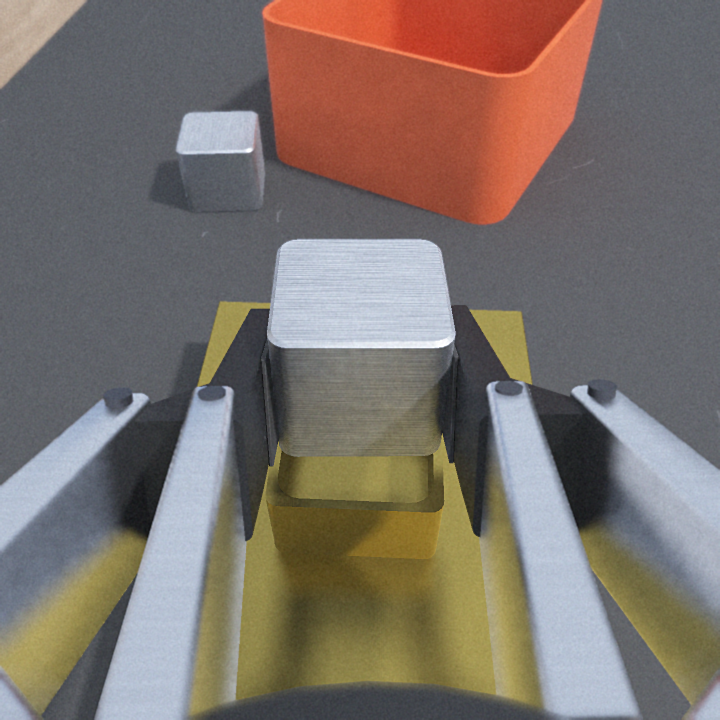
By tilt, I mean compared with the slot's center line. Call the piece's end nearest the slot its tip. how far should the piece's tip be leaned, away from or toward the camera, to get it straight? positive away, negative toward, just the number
+5°
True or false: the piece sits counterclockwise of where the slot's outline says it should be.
True.
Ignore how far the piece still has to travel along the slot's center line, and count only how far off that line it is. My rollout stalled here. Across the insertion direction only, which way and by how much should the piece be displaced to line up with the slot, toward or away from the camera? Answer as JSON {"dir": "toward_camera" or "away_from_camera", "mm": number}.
{"dir": "away_from_camera", "mm": 5}
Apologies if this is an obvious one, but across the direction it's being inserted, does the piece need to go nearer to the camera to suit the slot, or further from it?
further
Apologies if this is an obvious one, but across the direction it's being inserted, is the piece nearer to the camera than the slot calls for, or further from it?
nearer
